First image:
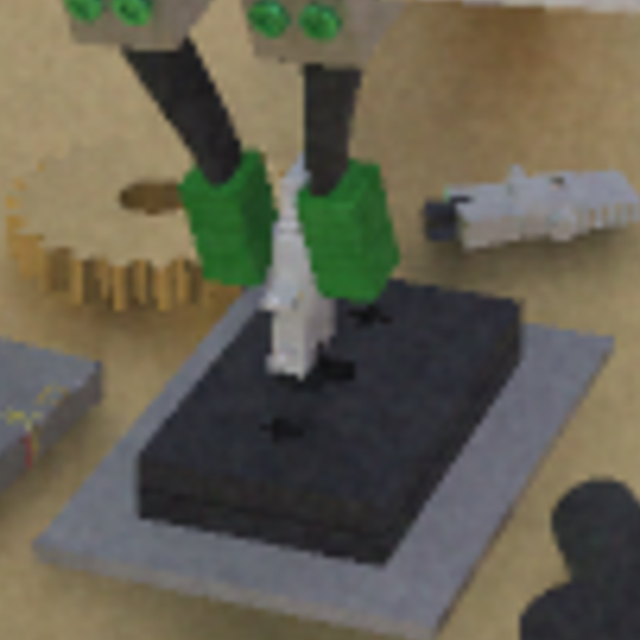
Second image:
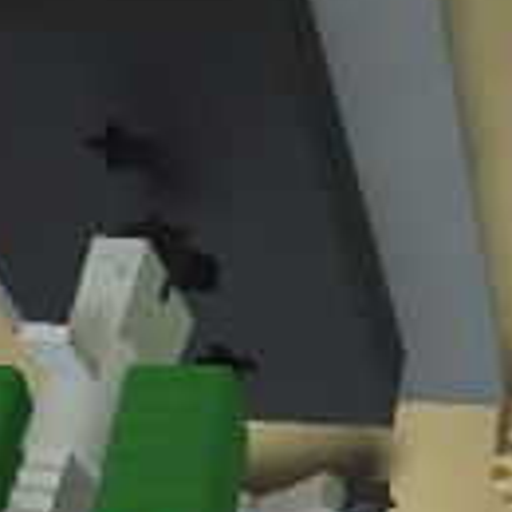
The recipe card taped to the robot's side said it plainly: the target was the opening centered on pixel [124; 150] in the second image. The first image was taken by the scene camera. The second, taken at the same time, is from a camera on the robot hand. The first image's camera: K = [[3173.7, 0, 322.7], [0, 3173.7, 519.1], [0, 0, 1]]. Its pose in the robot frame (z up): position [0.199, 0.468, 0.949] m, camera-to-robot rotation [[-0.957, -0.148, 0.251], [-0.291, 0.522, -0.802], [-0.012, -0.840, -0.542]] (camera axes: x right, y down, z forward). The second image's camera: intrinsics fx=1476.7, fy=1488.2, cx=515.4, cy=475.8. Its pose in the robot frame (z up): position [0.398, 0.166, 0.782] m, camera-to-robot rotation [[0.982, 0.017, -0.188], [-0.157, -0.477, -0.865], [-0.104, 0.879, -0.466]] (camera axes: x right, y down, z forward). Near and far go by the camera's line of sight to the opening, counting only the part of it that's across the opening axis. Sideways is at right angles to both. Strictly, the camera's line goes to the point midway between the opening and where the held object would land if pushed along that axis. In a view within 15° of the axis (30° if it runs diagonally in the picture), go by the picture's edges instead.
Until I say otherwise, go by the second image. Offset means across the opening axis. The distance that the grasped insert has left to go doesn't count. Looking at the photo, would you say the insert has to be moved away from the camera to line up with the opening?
No
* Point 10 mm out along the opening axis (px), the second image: (100, 232)
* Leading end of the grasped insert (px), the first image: (299, 383)
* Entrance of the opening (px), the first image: (284, 428)
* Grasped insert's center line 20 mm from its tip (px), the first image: (304, 274)
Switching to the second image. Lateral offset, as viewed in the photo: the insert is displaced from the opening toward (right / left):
Right
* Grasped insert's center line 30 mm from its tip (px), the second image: (75, 490)
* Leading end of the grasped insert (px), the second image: (161, 233)
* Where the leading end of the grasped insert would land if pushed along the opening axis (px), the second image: (166, 214)
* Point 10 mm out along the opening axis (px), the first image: (283, 373)
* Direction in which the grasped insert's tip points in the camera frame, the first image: [-0.04, 0.83, 0.56]
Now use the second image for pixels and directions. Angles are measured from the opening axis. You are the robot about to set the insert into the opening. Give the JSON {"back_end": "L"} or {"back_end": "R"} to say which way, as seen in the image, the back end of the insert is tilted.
{"back_end": "L"}
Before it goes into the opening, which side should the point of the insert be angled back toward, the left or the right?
It should be angled back toward the left.
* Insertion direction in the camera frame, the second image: [0.10, -0.88, 0.47]
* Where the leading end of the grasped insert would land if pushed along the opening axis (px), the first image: (299, 396)
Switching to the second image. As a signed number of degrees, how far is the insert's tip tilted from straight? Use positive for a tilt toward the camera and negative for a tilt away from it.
+2°
